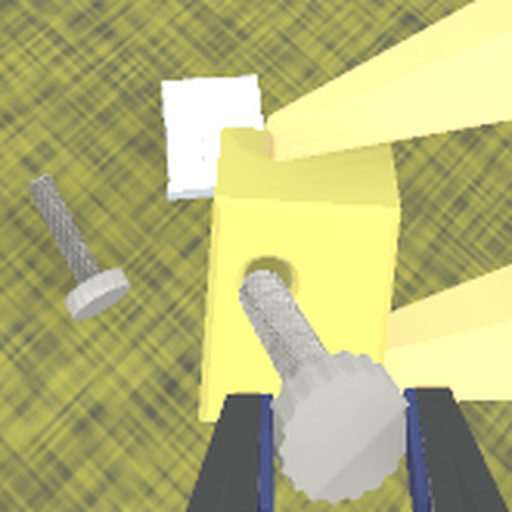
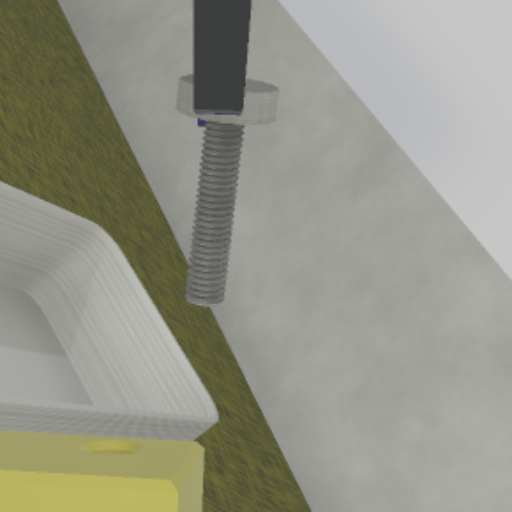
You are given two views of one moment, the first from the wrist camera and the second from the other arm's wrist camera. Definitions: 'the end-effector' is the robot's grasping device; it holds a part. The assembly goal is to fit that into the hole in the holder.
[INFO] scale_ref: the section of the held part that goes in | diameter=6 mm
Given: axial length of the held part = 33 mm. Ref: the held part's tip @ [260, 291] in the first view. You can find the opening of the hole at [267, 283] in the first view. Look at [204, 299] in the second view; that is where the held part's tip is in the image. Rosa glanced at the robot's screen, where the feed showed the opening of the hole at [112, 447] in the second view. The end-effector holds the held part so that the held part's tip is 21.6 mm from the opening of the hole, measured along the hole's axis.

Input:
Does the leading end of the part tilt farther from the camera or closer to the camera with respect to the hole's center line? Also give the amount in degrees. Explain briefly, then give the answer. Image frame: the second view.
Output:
If it were straight, the part would be seen about 86° from end-on
It's seen about 69° from end-on
Its back end leans 86 - 69 = 17° closer to the camera, so its leading end points farther from the camera
Final answer: 17° farther
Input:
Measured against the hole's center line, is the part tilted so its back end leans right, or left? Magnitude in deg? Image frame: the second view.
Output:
3° right
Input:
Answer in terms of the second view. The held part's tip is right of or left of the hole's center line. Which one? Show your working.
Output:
Leading end at [204, 299], hole at [112, 447]
Gap along the axis ≈ 21.6 mm
Pushed straight in, it lands at [198, 449]
Its miss has a component of 85.7 px right
Scale that way ≈ 6.9 px/mm
Offset = 85.7 / 6.9 = 12.4 mm
Final answer: right
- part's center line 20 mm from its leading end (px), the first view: [309, 373]
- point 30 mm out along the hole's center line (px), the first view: [264, 421]
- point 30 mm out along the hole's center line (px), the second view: [123, 239]
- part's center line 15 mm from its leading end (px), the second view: [215, 202]
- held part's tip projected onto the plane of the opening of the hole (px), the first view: [263, 204]
